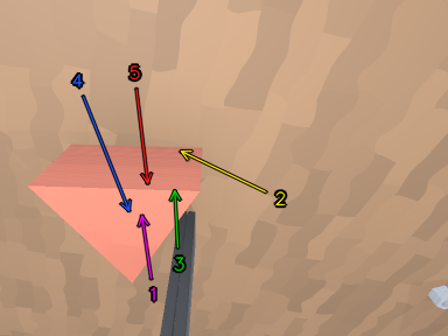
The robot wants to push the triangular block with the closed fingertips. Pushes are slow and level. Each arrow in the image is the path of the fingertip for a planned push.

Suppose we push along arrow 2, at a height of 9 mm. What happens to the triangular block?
It slides, and turns counterclockwise by about 15° (seen from above).
